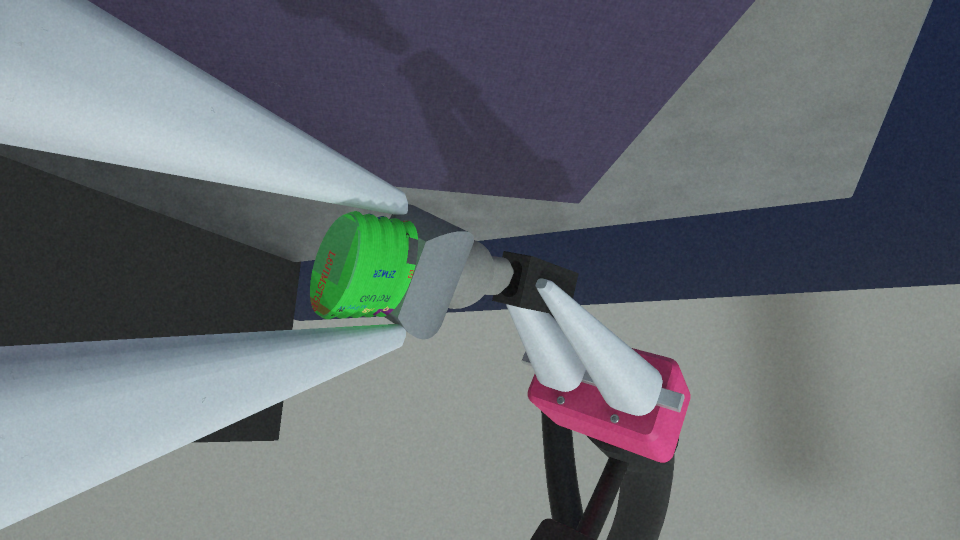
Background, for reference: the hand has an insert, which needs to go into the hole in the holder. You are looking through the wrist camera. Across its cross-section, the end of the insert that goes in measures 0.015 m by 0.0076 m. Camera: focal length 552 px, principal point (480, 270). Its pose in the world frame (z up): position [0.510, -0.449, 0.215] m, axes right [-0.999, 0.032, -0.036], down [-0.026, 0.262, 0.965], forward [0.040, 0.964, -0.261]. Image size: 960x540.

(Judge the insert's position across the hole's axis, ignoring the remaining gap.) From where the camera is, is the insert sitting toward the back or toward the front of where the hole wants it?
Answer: front
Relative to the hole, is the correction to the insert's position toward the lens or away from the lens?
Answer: Away from the lens
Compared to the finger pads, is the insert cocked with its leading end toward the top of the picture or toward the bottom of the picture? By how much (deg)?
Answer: 0 deg
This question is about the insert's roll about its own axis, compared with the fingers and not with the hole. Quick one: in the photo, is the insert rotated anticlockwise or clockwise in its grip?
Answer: It's rotated clockwise in its grip.
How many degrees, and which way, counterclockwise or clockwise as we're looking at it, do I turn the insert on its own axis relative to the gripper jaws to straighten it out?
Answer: 24 degrees counterclockwise
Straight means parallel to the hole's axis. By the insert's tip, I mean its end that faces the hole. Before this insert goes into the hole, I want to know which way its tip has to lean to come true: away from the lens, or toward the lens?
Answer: Toward the lens
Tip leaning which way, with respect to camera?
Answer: Away from the camera.
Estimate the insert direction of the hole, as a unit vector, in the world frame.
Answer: [-0.51, 0.86, -0.09]
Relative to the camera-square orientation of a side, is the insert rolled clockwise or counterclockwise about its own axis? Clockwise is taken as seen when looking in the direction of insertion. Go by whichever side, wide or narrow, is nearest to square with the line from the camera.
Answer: Clockwise
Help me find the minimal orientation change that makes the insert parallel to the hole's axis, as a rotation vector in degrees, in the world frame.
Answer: [5, 3, 0]
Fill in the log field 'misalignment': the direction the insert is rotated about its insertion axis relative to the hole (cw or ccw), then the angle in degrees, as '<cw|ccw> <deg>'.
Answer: cw 14
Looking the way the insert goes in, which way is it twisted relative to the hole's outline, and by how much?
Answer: Clockwise, 14°
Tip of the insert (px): (506, 276)
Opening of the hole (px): (511, 278)
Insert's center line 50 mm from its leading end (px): (429, 271)
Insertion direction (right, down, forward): [0.54, 0.15, 0.83]
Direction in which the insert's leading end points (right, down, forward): [0.53, 0.04, 0.85]
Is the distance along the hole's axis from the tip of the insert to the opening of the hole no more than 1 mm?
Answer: No
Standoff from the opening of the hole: 7.9 mm
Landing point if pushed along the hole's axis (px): (516, 279)
